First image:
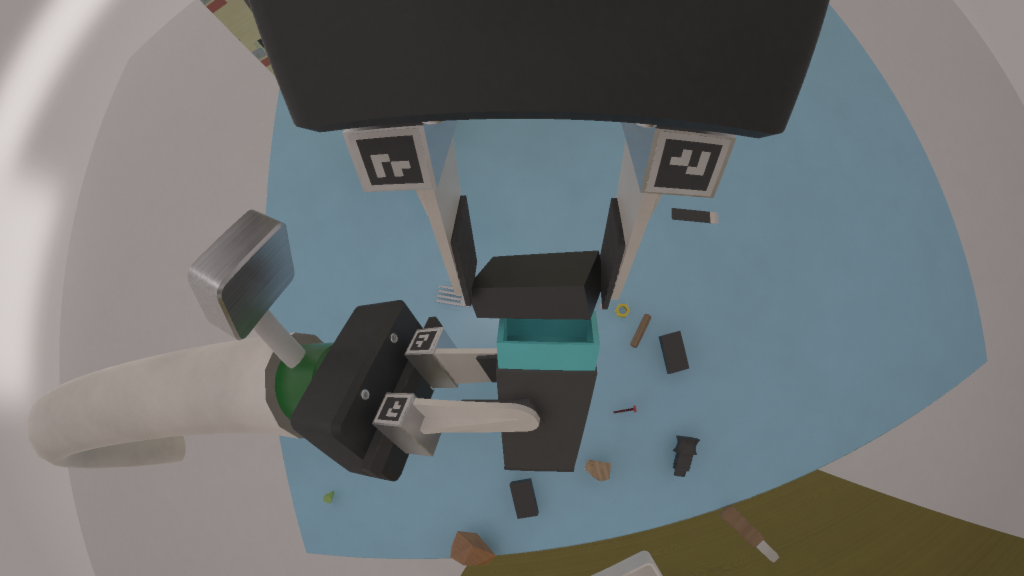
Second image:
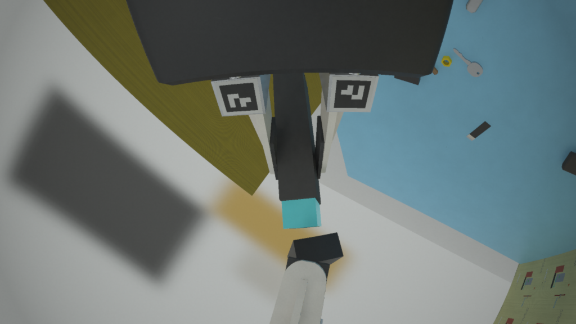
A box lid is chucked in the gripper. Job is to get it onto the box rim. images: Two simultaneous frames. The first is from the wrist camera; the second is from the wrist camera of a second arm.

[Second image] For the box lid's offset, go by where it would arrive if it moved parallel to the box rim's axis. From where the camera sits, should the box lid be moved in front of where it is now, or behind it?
behind
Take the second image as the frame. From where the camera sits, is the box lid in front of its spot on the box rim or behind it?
in front
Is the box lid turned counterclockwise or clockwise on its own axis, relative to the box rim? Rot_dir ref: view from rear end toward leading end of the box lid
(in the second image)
clockwise
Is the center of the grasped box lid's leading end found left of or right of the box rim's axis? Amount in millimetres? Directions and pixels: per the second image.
right, 1.6 mm
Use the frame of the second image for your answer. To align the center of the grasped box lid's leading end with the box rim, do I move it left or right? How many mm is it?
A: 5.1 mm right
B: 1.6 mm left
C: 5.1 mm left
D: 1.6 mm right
B
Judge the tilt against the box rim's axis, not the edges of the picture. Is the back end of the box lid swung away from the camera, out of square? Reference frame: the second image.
No
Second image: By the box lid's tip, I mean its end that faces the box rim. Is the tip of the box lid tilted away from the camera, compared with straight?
Yes
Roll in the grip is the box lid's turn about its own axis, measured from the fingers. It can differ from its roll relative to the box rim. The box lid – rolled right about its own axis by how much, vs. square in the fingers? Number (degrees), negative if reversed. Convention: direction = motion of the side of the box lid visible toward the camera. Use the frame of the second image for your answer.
19
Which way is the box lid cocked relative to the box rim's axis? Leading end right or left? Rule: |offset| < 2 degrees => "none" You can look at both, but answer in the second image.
left
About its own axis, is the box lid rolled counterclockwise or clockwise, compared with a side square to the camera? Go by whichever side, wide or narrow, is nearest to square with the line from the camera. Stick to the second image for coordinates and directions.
clockwise
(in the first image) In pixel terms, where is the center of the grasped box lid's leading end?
(541, 300)
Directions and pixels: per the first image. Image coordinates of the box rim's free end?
(548, 326)
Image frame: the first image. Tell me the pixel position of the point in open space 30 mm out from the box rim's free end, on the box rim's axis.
(552, 255)
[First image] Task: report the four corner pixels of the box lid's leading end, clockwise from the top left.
(501, 284), (604, 282), (590, 320), (477, 318)
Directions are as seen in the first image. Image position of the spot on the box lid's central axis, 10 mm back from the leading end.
(534, 274)
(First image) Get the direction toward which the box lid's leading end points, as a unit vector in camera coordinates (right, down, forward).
[0.26, 0.84, 0.47]
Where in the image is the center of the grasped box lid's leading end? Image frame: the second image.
(309, 245)
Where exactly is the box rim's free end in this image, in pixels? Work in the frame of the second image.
(304, 227)
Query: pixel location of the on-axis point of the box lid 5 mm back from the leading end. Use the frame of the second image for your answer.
(310, 254)
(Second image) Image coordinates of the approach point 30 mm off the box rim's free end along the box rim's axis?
(308, 279)
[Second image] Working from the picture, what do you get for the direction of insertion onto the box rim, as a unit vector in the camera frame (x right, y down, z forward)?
[-0.06, -0.95, 0.31]
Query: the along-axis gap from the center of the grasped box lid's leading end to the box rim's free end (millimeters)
10.2 mm
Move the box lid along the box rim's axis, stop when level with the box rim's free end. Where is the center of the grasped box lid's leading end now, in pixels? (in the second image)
(307, 227)
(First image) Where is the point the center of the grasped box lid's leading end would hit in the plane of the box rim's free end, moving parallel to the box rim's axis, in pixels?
(540, 322)
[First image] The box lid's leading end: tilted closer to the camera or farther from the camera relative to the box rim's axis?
closer
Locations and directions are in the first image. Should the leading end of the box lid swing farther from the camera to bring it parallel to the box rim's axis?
yes
